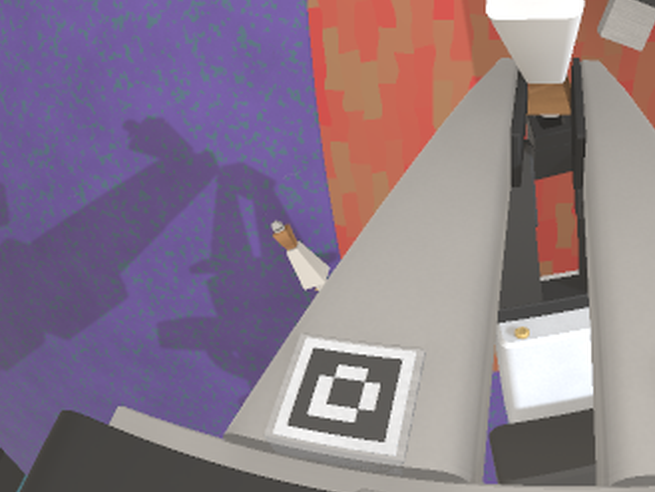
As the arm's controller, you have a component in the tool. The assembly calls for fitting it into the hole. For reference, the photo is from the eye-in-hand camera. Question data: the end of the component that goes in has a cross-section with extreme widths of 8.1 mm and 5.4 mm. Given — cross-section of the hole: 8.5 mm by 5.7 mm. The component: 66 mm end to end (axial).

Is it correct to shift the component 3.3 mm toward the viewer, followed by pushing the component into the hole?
Not yet. That move goes the wrong way. Swing the component's back end 4 deg to the right, pivoting on its tip. Turn it 17 deg anticlockwise, as seen from its back end. Move the component 3.3 mm away from the viewer. Then guide it straight in.
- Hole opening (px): (550, 118)
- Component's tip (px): (551, 113)
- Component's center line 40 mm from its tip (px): (540, 20)
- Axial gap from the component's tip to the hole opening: 8.7 mm
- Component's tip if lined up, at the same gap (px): (551, 103)
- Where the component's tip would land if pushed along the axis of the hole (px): (550, 128)
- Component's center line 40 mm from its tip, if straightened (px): (554, 18)
